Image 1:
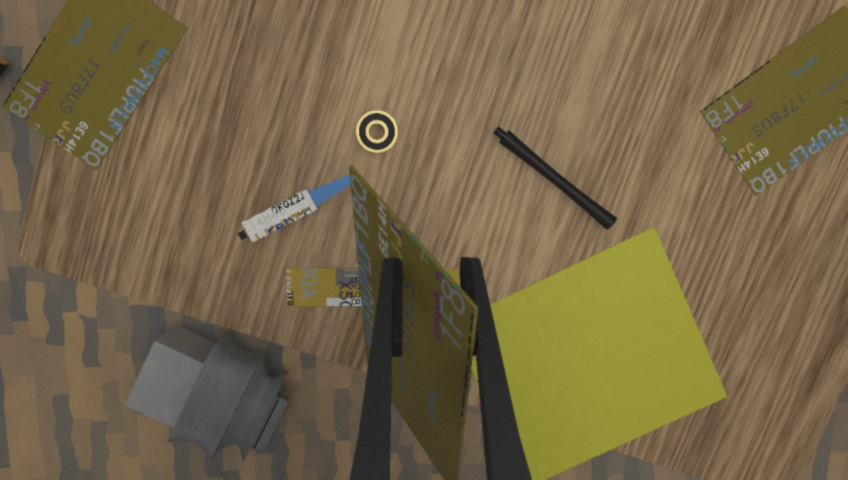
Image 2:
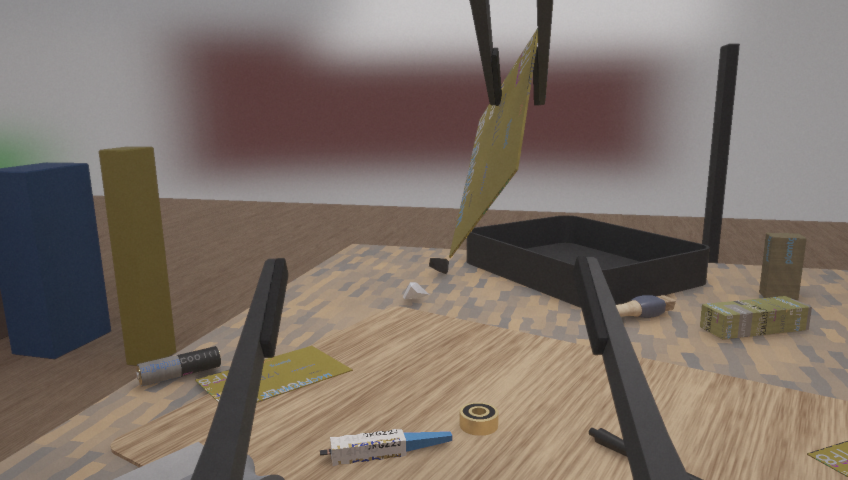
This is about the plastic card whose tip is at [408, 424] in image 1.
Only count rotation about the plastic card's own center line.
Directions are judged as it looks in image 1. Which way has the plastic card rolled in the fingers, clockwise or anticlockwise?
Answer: Anticlockwise

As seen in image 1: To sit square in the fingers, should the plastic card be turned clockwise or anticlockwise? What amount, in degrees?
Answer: Clockwise, 31 deg

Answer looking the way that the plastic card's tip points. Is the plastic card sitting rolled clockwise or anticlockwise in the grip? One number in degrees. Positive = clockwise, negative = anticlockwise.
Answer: -31
